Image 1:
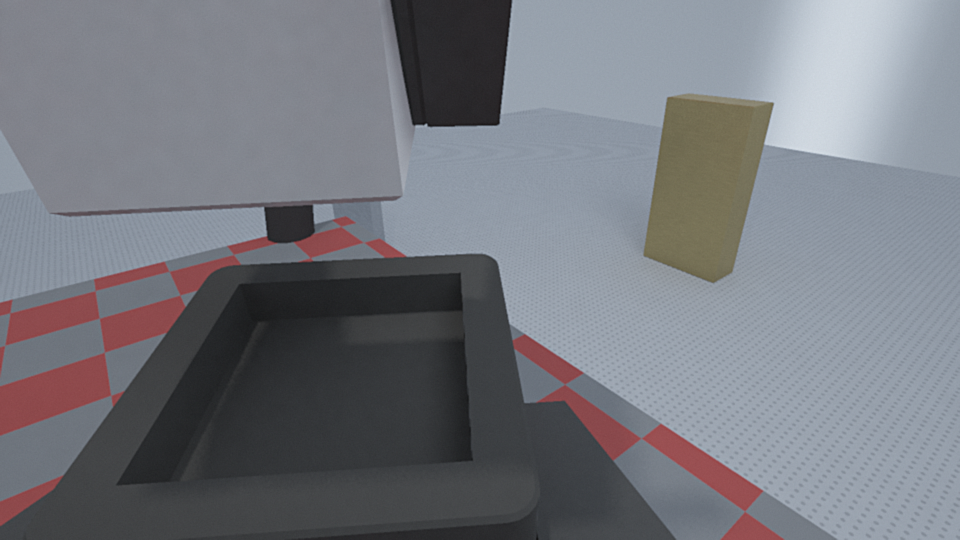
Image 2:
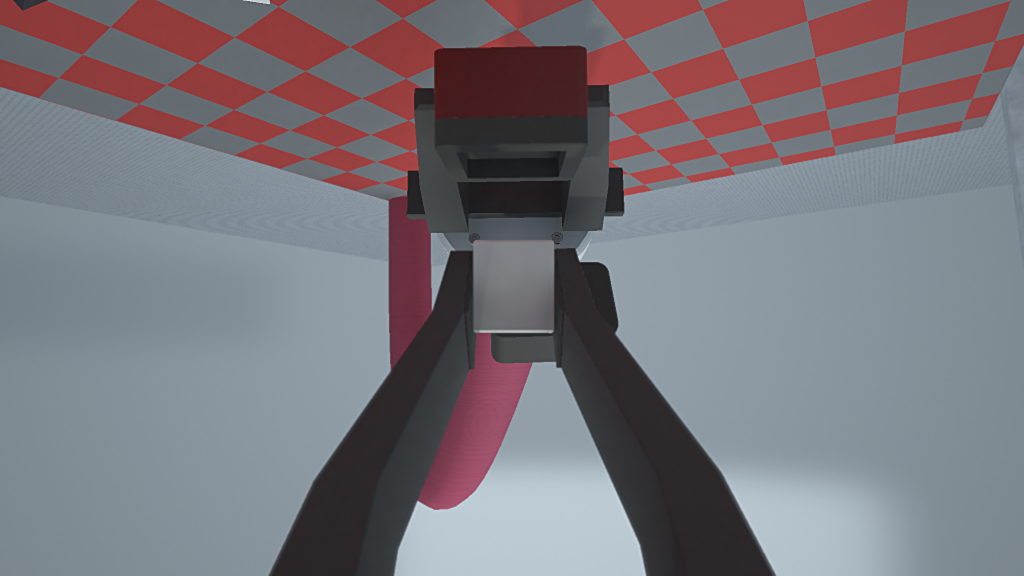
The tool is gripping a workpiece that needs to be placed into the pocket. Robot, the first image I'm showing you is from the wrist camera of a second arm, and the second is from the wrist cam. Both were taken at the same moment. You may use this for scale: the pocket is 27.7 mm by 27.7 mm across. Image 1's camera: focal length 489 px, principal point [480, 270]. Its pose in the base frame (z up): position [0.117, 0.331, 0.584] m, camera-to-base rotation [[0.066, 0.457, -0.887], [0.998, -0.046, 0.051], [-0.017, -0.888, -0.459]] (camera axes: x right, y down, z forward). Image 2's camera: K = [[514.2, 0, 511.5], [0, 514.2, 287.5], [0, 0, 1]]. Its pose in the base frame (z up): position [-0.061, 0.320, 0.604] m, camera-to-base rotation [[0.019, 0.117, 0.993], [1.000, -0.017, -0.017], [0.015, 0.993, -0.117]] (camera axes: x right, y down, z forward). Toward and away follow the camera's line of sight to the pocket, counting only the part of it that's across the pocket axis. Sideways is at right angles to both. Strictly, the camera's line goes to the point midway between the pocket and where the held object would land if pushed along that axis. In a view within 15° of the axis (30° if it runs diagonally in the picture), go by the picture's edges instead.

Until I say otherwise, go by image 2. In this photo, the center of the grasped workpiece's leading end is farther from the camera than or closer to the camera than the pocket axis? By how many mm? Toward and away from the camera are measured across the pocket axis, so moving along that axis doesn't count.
0.7 mm farther
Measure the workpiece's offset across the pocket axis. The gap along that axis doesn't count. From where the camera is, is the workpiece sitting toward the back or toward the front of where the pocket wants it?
back
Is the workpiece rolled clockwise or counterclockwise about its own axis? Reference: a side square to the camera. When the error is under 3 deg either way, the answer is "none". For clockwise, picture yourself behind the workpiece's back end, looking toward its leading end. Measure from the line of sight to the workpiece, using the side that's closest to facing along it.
none
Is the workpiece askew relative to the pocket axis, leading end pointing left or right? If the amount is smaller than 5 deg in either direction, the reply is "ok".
ok
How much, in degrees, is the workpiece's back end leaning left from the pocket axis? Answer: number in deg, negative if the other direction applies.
1
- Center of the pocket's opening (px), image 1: [330, 353]
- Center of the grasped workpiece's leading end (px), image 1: [280, 152]
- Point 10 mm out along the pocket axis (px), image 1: [310, 271]
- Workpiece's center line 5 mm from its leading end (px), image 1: [262, 84]
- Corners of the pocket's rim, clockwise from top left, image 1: [239, 283], [460, 272], [472, 460], [115, 485]
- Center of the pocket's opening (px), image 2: [512, 166]
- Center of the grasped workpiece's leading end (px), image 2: [513, 243]
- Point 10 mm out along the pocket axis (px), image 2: [512, 202]
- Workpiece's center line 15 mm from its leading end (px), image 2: [513, 297]
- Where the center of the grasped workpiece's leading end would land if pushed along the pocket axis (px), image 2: [512, 166]
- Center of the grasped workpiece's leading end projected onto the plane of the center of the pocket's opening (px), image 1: [330, 357]
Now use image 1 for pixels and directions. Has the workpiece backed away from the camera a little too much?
No
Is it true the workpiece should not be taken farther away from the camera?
No
